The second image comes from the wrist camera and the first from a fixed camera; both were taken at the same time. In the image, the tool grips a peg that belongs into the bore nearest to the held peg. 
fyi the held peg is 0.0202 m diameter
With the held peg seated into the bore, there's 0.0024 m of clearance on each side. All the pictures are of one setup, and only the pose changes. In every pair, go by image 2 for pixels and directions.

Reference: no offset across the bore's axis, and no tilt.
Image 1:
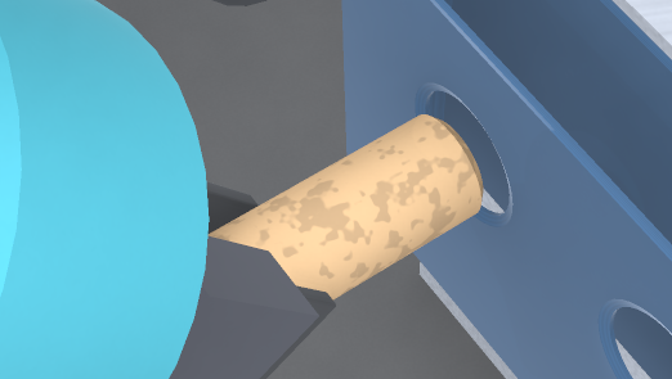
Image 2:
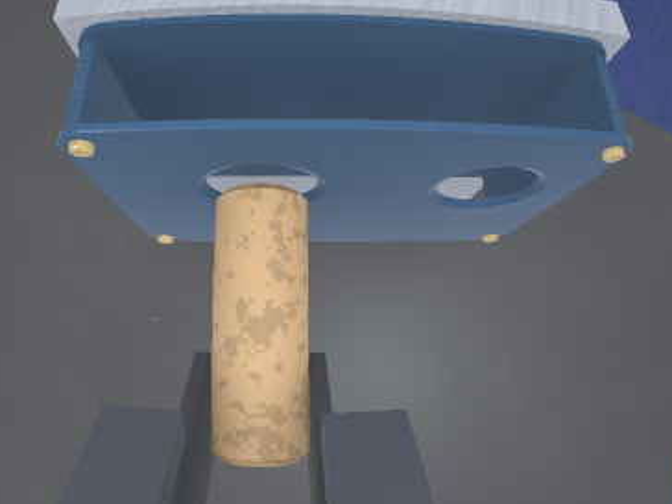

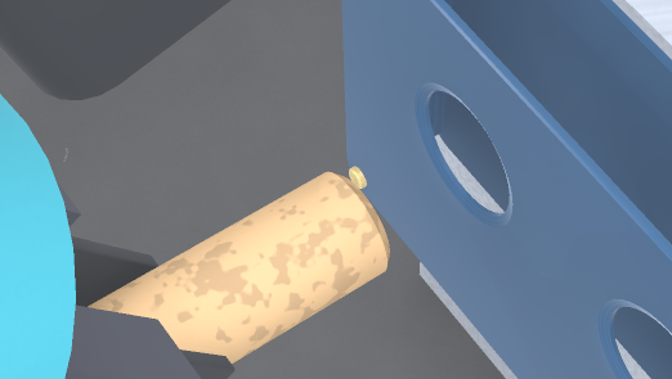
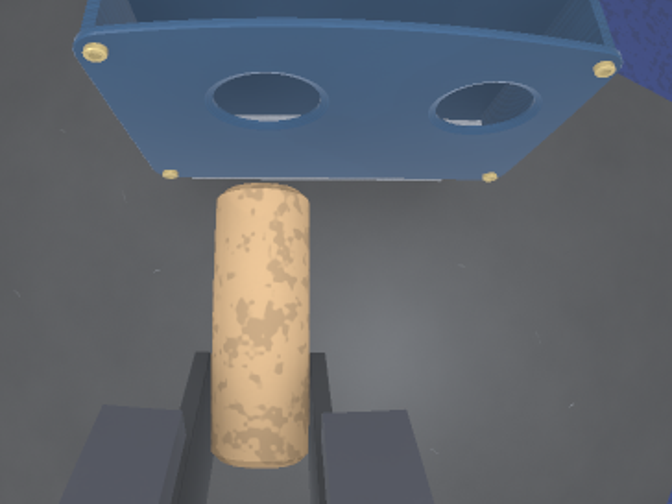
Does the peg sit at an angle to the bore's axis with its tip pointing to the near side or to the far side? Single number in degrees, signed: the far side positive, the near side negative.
0

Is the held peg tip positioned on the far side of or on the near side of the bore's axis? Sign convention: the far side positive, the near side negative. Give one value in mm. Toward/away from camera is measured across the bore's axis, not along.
2.1

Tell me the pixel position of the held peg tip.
(262, 194)

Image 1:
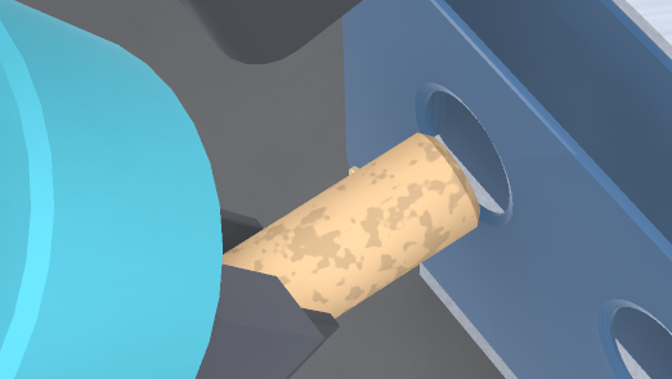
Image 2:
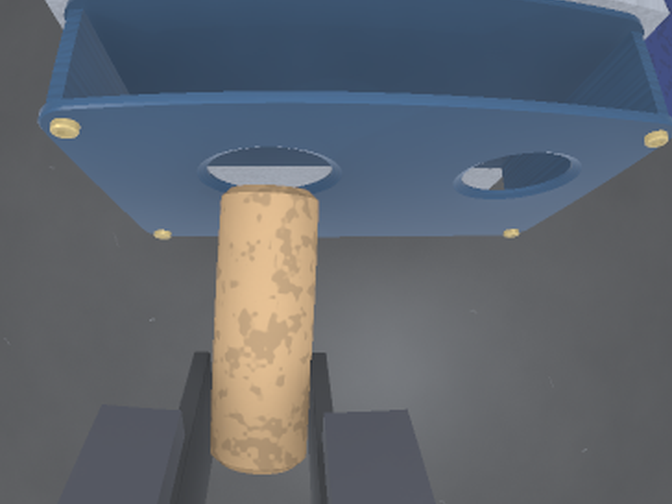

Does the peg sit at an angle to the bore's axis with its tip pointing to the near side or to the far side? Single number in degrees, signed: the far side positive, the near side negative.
-10

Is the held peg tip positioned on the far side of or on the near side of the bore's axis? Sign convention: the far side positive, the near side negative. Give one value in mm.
4.7

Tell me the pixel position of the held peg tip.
(270, 191)

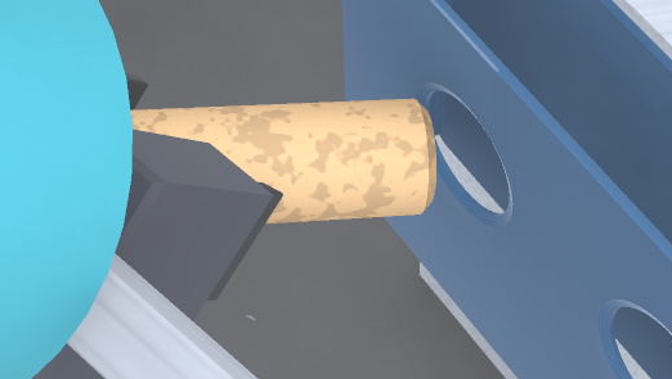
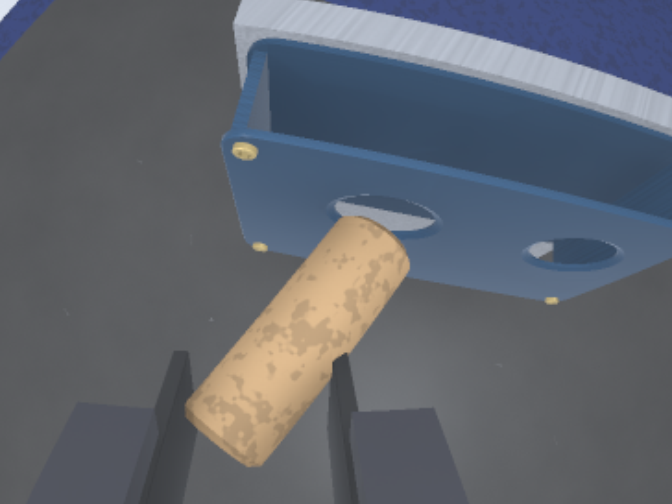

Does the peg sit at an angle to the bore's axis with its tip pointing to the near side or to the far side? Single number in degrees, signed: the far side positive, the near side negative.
11

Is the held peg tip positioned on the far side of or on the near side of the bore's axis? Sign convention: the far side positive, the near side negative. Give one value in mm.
-4.1

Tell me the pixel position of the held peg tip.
(376, 241)

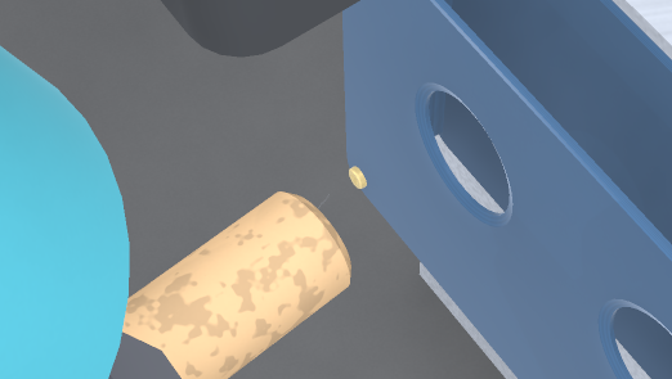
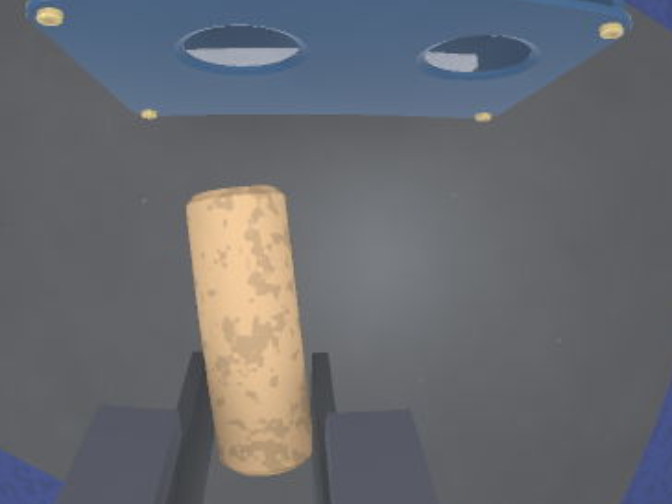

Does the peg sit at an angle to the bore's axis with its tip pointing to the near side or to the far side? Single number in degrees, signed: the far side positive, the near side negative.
1

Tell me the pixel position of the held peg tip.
(234, 192)

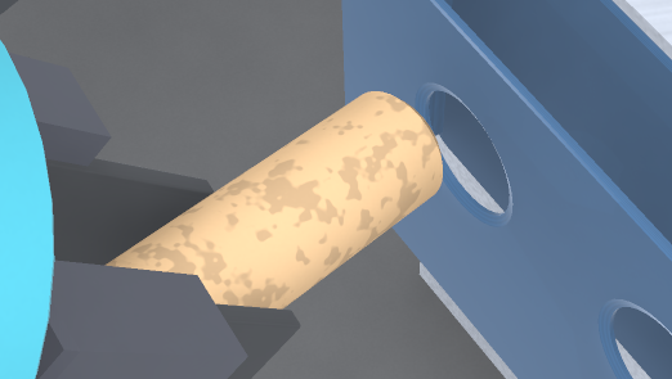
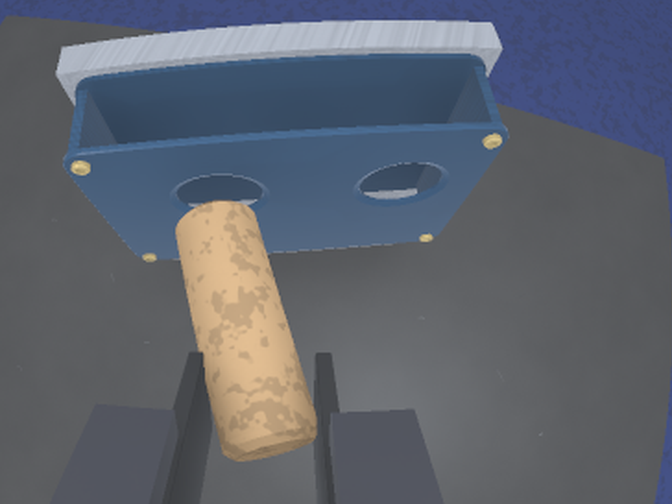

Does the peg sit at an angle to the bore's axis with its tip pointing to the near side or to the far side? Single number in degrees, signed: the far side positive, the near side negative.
13

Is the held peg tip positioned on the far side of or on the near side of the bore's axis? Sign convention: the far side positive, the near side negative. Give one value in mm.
-15.7

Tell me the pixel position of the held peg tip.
(214, 221)
